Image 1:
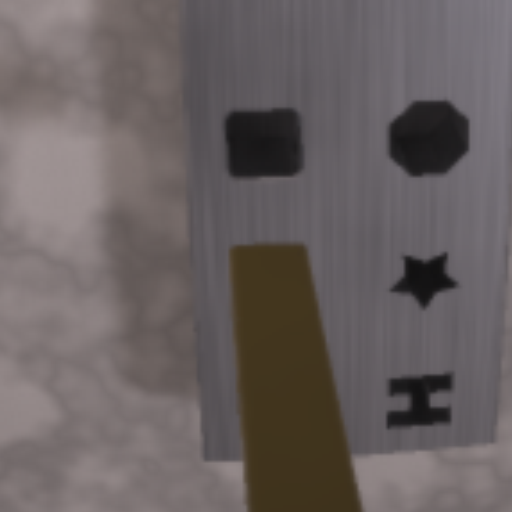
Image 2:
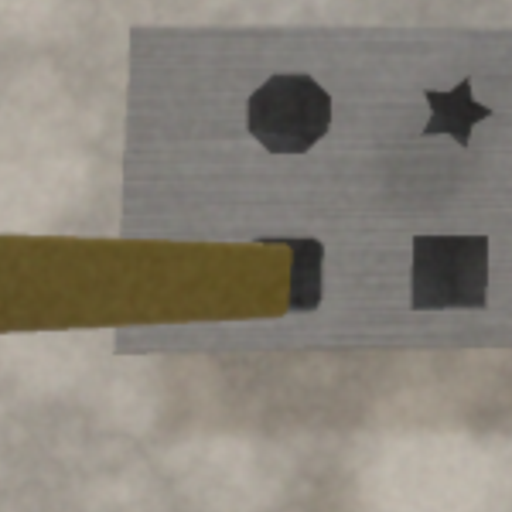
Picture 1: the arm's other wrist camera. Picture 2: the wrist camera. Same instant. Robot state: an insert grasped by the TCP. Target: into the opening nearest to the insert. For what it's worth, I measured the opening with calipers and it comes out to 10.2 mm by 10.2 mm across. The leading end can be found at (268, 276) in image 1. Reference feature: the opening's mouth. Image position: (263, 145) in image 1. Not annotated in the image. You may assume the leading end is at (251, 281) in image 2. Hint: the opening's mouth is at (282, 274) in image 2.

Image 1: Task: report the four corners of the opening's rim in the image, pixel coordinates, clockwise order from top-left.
(225, 113), (299, 111), (300, 177), (227, 179)

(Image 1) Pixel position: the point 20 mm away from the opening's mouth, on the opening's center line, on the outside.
(269, 211)

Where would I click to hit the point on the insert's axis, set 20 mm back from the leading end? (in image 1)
(281, 368)

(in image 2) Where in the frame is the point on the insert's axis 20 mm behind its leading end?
(150, 282)

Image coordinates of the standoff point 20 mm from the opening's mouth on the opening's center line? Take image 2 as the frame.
(196, 279)

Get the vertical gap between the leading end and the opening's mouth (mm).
22.2

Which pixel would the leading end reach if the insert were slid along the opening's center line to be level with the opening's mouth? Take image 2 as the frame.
(341, 276)

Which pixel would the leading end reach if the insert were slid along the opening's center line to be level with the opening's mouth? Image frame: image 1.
(262, 197)

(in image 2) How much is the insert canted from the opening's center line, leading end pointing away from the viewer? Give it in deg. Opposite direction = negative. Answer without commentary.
0

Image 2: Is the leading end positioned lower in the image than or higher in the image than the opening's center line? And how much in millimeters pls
0.6 mm lower

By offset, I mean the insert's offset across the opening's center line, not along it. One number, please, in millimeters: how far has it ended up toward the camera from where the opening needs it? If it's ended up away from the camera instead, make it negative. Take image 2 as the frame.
+8.1 mm

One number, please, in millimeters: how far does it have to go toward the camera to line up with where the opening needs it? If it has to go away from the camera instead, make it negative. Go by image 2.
-8.1 mm

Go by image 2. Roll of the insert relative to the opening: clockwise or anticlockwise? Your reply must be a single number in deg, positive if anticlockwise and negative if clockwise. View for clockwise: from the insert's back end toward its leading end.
0

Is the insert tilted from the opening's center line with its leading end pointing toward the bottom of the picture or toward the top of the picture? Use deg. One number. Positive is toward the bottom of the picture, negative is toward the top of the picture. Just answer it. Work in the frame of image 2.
1

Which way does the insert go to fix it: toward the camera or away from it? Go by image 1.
Toward the camera, 8.1 mm.

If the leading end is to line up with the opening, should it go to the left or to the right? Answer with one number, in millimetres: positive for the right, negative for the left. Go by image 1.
0.7

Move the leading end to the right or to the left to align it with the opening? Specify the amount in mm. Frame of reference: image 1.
0.7 mm right

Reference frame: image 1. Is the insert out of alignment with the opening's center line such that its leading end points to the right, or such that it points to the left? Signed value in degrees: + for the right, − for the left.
-1
